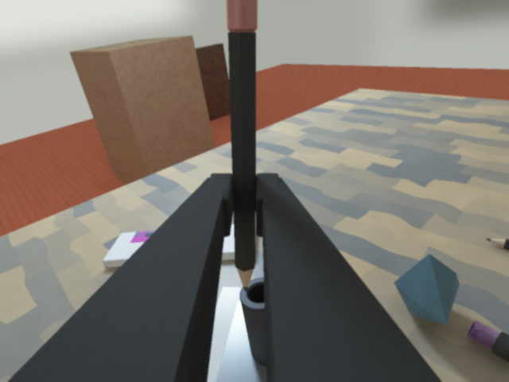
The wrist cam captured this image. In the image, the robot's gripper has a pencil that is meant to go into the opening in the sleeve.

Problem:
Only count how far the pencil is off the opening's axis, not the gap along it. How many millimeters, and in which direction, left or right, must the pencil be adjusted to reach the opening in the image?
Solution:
6.5 mm, right

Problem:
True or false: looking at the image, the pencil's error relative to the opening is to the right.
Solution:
False

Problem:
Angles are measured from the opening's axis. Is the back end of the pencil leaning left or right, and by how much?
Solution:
Right, 7.9°

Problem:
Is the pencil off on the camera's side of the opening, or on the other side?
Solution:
the camera's side

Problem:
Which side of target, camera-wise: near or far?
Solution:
Near.

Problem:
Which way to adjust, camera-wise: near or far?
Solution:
Far.

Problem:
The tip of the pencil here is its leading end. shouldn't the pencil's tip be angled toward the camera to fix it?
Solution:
no

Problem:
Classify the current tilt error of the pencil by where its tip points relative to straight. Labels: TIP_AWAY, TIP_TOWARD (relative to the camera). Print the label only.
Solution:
TIP_TOWARD
